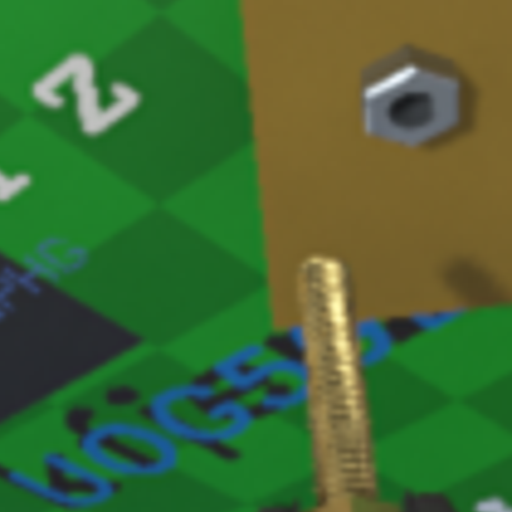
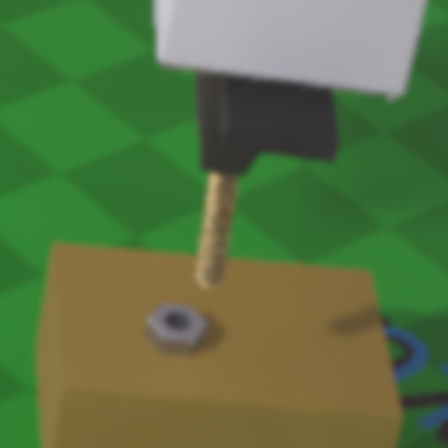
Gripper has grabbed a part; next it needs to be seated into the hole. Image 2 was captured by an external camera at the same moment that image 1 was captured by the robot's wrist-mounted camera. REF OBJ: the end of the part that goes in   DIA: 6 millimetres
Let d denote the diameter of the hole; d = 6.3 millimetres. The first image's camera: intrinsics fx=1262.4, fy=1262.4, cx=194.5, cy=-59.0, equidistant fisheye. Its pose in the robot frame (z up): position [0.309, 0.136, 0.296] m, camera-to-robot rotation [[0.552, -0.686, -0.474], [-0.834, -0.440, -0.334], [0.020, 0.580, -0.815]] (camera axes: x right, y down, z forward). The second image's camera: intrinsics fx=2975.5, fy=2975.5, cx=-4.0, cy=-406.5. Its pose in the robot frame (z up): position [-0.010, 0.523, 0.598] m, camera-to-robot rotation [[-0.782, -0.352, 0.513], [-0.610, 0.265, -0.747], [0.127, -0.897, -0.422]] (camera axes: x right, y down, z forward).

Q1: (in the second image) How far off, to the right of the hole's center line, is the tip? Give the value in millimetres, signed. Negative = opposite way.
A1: 5.0

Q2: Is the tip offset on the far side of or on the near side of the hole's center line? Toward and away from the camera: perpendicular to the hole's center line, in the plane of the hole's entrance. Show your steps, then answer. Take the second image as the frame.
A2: The second image: tip at (209, 279), hole at (177, 320)
The first image: tip at (324, 272), hole at (413, 110)
Let g be the gap along the axis, d the offset away from the second image's camera, and s the offset to the right in the second image
s ≈ 5.0 mm
In the second image it looks 9.8 mm out along the axis: 0.79 g + 0.61 d = 9.8
In the first image it looks -13.3 mm across the axis (right is positive): 0.93 d - 0.36 s = -13.3
Solving: g = 22.0 mm, d = -12.4 mm
Answer: near side

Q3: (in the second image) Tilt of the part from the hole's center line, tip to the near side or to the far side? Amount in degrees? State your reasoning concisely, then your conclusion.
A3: Tip at (209, 279)
20 mm back along its center line: (220, 202)
If it were straight, that would be at (224, 202)
The difference has a component of 1.2 px to the near side
At about 2.83 px/mm, that's 1.2 / 2.83 = 0.4 mm
Its back end leans asin(0.4 / 20) = 1° that way, so its tip points to the far side
Answer: far side, 1°
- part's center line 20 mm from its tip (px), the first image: (339, 418)
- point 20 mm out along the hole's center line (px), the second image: (192, 247)
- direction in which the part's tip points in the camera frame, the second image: [-0.08, 0.90, 0.44]
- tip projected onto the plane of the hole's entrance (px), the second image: (193, 361)
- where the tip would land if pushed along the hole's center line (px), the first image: (307, 134)

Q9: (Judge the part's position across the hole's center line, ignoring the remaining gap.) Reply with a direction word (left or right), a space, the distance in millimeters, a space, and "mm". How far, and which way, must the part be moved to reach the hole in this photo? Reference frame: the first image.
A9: right 13.3 mm

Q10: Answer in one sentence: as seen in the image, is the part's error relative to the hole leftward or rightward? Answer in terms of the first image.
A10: Its error is leftward.
